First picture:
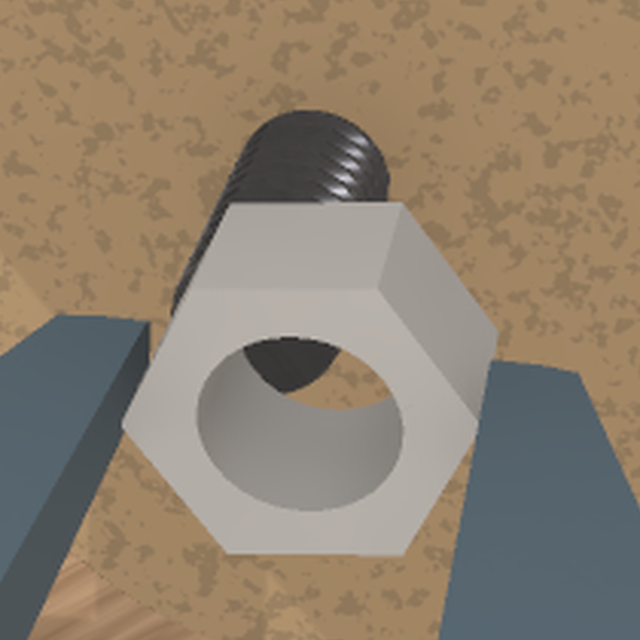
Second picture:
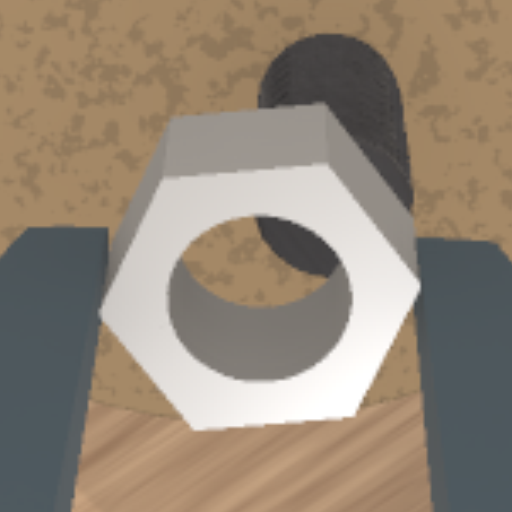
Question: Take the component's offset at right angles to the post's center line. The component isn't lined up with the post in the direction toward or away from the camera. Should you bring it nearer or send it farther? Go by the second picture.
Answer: Nearer

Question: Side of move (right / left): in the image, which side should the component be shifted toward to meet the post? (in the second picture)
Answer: Right
